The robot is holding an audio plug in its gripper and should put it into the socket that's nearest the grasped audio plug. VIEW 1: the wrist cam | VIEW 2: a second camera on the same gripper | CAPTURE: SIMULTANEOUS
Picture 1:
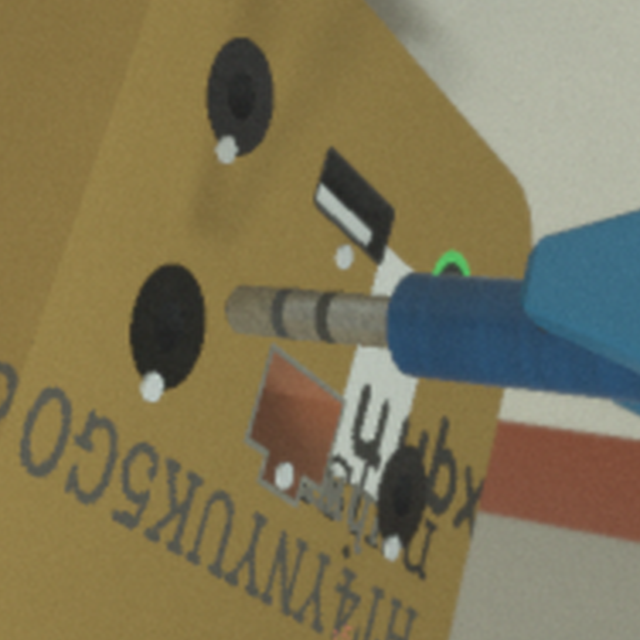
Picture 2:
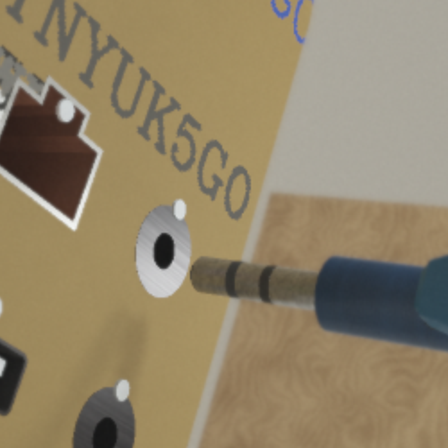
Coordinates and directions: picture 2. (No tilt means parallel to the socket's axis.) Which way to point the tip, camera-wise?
Away from the camera.
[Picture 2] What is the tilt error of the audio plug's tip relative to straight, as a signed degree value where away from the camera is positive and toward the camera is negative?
-2°
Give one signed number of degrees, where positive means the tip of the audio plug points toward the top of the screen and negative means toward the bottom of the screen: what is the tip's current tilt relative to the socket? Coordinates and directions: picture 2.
2
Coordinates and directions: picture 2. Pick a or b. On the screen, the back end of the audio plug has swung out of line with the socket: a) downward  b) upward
a
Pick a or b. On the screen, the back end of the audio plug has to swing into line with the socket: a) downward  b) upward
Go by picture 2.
b
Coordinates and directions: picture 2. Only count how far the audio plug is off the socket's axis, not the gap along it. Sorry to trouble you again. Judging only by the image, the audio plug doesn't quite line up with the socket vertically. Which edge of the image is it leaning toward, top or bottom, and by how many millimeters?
Bottom, 1.9 mm
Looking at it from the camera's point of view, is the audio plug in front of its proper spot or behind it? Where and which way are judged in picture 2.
front
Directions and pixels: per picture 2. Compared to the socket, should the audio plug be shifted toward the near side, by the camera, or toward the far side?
Toward the far side, 1.1 mm.
